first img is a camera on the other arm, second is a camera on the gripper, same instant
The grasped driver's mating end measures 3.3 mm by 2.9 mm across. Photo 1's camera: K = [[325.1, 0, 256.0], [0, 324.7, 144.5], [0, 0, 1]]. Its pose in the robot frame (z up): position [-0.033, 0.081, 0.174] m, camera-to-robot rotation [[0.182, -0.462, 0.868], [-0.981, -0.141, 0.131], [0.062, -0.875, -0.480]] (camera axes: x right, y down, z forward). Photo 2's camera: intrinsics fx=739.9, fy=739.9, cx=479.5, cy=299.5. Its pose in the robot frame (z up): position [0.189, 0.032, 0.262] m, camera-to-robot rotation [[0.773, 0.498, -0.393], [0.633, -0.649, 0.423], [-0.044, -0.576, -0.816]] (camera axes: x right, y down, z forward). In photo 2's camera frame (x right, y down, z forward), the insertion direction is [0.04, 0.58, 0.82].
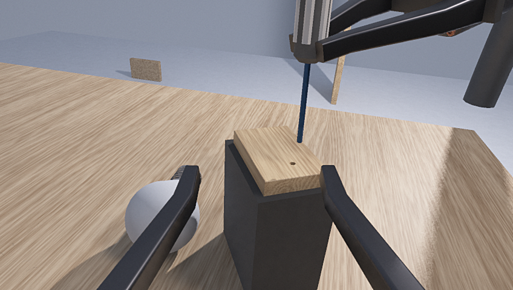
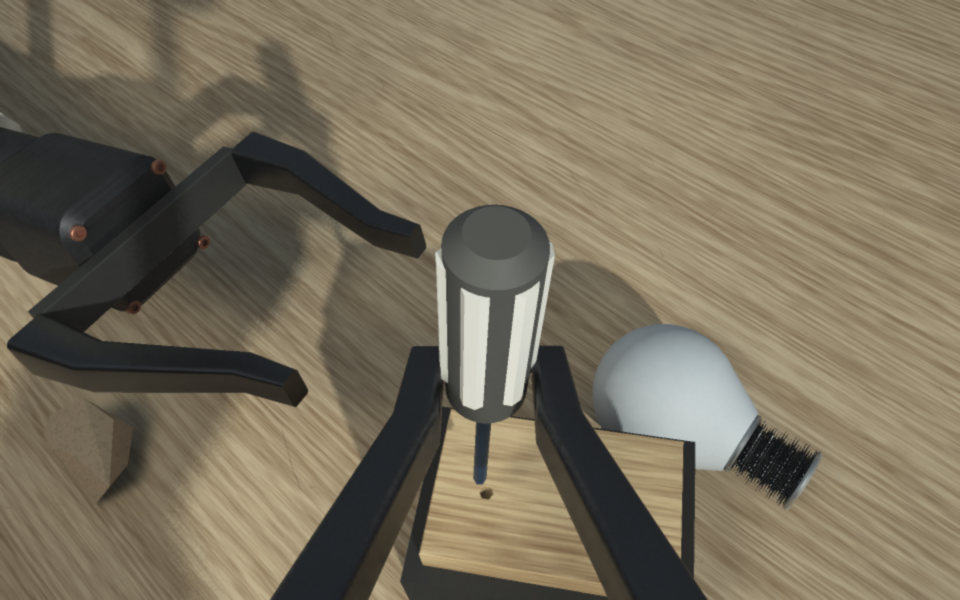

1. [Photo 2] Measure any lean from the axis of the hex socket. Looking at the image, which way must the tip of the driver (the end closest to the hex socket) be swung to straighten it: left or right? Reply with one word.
right
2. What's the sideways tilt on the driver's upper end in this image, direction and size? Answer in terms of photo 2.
Right, 3.9°
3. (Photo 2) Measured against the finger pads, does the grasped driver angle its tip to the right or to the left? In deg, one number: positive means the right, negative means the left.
-2.0
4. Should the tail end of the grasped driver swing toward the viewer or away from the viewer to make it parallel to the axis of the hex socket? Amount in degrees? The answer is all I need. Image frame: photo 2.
1.2° away
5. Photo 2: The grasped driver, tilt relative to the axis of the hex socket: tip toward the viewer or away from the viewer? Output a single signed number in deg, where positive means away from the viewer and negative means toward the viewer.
1.2
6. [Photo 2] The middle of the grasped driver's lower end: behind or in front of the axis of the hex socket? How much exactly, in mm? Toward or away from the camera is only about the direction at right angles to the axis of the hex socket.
1.9 mm in front
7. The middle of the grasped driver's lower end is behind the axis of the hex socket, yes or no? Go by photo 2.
No
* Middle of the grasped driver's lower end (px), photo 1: [299, 142]
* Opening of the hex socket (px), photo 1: [292, 163]
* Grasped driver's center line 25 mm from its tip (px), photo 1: [303, 101]
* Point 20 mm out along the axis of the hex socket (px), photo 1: [296, 134]
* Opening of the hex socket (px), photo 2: [486, 492]
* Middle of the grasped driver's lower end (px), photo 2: [479, 479]
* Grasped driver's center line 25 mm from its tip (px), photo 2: [482, 438]
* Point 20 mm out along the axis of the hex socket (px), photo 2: [483, 463]
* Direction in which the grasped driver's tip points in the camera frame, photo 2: [-0.03, 0.56, 0.83]
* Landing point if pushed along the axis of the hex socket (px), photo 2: [482, 500]
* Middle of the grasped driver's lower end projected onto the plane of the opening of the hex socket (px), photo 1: [296, 163]
